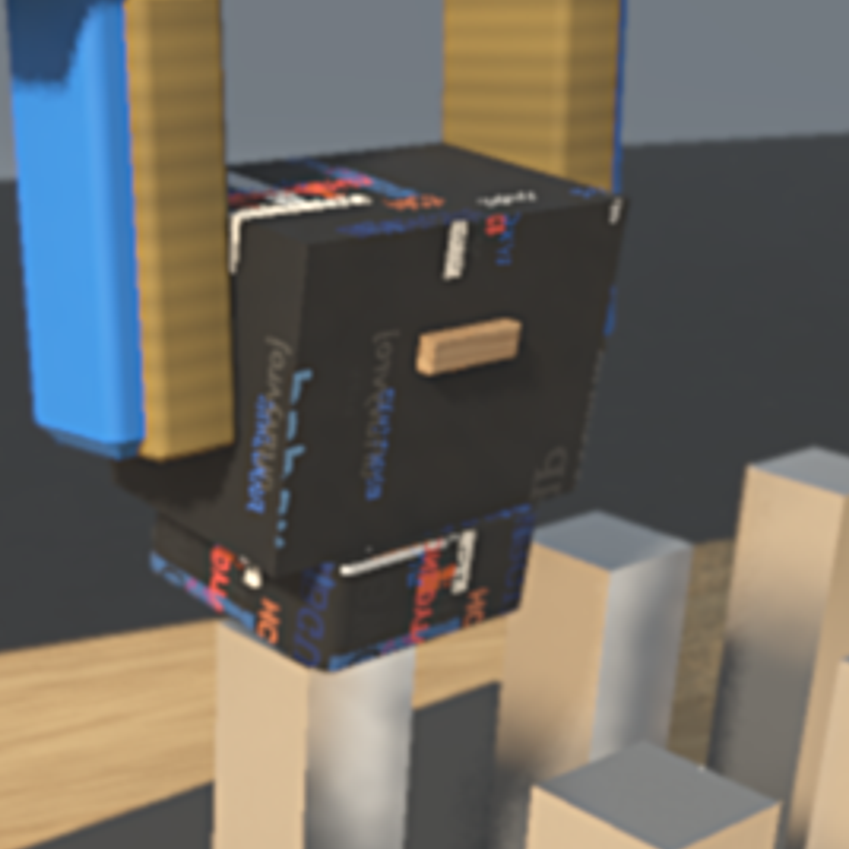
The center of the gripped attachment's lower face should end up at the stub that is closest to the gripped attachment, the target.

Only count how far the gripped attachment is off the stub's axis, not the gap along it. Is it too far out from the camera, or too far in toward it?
Too far in toward the camera, 1.5 mm.

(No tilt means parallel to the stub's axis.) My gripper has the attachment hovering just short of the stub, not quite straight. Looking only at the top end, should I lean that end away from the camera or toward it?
Away from the camera.

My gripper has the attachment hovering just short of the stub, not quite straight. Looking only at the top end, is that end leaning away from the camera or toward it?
Toward the camera.

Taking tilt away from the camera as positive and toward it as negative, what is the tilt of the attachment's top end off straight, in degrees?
-3.7°

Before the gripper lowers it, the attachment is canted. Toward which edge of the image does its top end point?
Right

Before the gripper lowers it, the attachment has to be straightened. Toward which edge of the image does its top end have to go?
Left

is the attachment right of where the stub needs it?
yes
